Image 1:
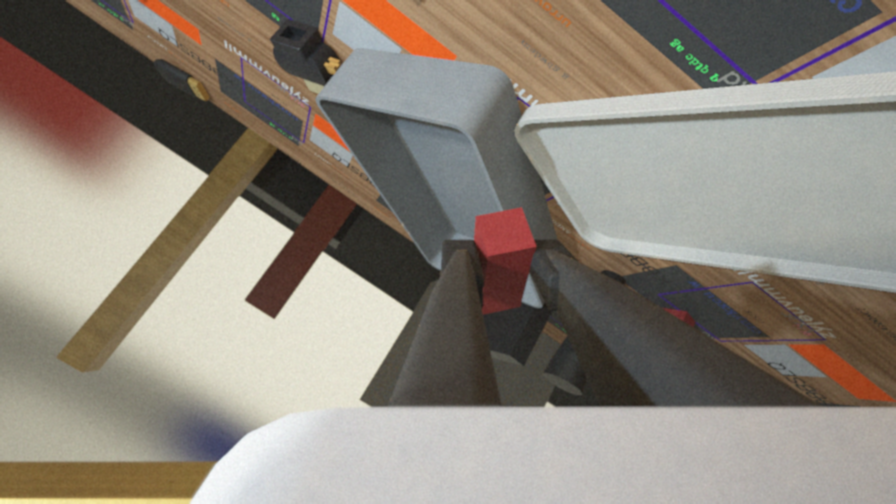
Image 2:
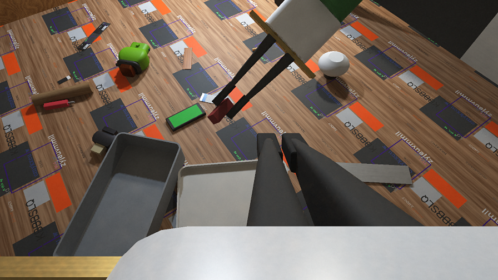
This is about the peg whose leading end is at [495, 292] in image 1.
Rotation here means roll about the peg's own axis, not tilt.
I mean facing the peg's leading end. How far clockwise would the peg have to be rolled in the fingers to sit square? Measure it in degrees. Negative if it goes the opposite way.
-13
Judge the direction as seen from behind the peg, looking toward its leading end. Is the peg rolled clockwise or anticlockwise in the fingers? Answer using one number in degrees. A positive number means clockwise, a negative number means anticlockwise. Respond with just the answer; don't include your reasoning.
-13
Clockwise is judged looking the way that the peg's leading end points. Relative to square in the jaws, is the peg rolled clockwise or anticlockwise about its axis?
anticlockwise
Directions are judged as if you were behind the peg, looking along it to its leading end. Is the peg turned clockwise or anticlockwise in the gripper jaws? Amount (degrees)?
anticlockwise, 13°
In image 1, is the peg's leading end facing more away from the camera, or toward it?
away
